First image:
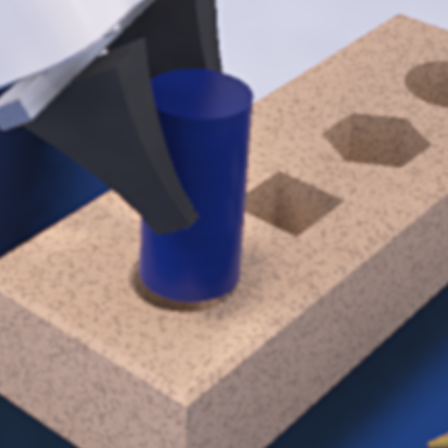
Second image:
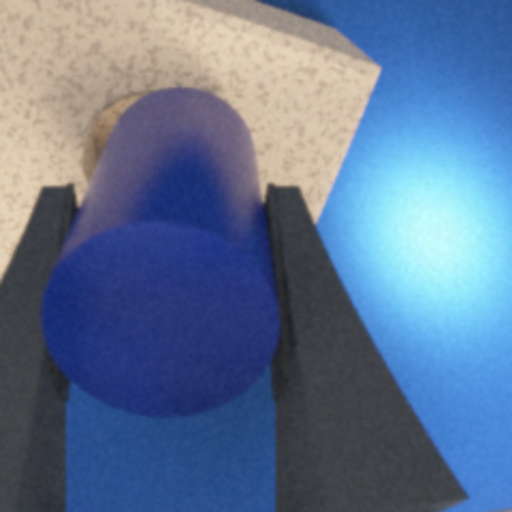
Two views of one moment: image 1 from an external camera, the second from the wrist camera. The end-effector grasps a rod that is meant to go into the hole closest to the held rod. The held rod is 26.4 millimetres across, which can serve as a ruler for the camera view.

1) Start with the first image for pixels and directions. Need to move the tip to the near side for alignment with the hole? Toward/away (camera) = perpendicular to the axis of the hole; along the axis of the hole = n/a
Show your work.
The first image: tip at (189, 271), hole at (183, 277)
The second image: tip at (181, 158), hole at (153, 164)
Let g be the gap along the axis, d the offset away from the first image's camera, and s the offset to the right in the first image
s ≈ 1.5 mm
In the first image it looks 1.4 mm out along the axis: 0.78 g + 0.62 d = 1.4
In the second image it looks 4.9 mm across the axis (right is positive): -0.9 d - 0.44 s = 4.9
Solving: g = 6.7 mm, d = -6.2 mm
Answer: No
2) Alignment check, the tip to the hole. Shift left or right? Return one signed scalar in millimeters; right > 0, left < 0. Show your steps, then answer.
Tip at (189, 271), hole at (183, 277)
Gap along the axis ≈ 6.7 mm
Pushed straight in, it lands at (189, 291)
Its miss has a component of 5.9 px right
Scale that way ≈ 3.79 px/mm
Offset = 5.9 / 3.79 = 1.6 mm
Answer: -1.6
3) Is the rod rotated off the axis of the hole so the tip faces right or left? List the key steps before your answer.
Tip at (189, 271)
50 mm back along its center line: (198, 101)
If it were straight, that would be at (192, 107)
The difference has a component of 6.0 px right
At about 4.17 px/mm, that's 6.0 / 4.17 = 1.4 mm
Its back end leans asin(1.4 / 50) = 2° that way, so its tip points left
Answer: Left
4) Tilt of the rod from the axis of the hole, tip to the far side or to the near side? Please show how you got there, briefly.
If it were straight, the rod would be seen about 52° from end-on
It's seen about 55° from end-on
Its back end leans 55 - 52 = 3° to the far side, so its tip points to the near side
Answer: Near side
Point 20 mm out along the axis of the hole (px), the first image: (184, 216)
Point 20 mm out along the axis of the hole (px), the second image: (150, 210)
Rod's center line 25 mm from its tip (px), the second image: (173, 220)
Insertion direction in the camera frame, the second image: [0.00, -0.38, 0.93]
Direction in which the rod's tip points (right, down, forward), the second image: [0.06, -0.37, 0.93]
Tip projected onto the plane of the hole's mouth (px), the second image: (180, 145)
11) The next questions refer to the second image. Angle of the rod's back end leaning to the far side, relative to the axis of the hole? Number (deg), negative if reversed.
0
